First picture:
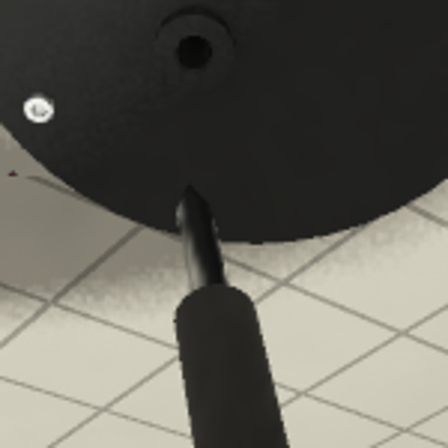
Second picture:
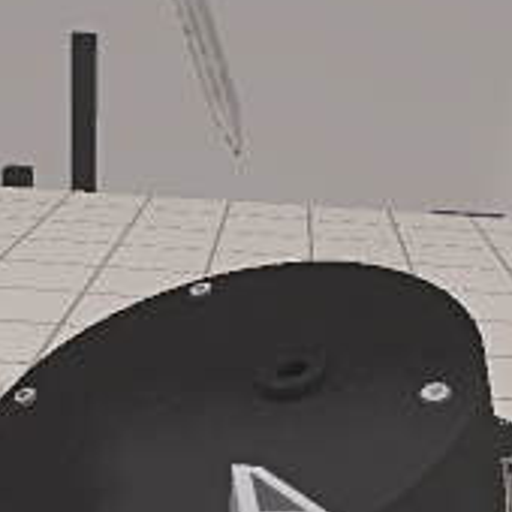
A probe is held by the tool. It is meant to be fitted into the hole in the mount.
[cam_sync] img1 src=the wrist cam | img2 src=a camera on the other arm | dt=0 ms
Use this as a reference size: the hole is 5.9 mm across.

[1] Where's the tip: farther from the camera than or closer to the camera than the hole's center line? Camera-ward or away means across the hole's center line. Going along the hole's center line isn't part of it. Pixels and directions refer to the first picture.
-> farther
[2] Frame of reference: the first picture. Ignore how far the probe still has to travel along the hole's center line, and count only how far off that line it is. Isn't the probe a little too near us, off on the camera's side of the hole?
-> No
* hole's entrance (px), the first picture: (194, 54)
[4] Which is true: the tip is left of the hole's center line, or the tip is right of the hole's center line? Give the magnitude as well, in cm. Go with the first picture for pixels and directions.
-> left, 0.06 cm
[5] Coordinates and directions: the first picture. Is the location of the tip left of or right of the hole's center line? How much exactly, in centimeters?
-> left, 0.06 cm
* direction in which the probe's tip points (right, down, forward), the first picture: [-0.17, -0.66, 0.73]
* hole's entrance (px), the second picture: (291, 367)
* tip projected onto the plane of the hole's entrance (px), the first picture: (190, 59)
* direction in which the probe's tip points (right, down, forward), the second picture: [0.33, 0.80, 0.51]
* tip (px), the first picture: (189, 186)
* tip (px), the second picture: (239, 155)
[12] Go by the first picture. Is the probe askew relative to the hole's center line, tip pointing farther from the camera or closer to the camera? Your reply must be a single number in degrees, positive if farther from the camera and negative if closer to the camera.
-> -1
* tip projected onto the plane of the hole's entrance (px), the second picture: (297, 366)
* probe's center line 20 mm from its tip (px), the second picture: (201, 33)
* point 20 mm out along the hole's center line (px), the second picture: (265, 274)
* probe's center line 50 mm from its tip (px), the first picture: (234, 414)
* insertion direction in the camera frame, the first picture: [-0.06, -0.66, 0.75]
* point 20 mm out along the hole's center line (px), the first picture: (193, 108)
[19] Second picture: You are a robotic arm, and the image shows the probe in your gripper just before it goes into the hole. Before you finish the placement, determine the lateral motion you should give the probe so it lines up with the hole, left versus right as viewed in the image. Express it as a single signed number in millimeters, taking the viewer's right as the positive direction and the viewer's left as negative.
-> -1.2 mm
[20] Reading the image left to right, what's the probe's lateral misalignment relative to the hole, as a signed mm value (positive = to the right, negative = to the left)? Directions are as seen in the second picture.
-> +1.2 mm
